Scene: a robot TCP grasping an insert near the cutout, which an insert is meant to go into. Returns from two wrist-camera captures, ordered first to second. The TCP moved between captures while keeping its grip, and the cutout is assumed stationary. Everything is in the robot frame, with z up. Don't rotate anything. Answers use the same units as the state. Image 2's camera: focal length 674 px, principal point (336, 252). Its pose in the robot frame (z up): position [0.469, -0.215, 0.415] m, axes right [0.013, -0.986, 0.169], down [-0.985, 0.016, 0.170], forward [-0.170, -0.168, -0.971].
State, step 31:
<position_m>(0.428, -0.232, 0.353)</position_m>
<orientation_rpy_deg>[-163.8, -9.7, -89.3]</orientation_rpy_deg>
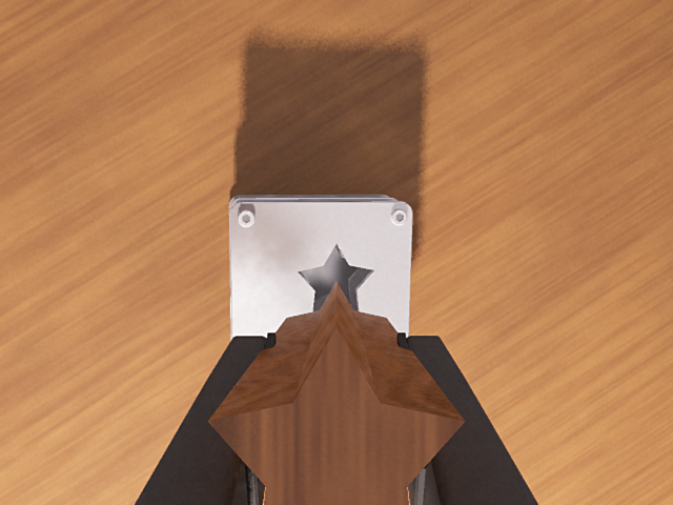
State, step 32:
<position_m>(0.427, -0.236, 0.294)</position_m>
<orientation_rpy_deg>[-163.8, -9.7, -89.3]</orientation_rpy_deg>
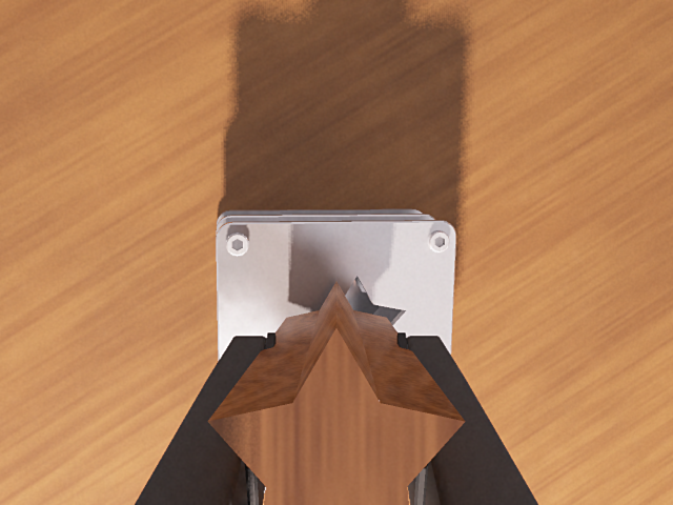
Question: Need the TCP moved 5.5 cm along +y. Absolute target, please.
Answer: (0.427, -0.181, 0.294)
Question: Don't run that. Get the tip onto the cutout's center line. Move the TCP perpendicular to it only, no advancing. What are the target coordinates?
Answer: (0.427, -0.242, 0.294)
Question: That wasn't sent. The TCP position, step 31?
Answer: (0.428, -0.232, 0.353)
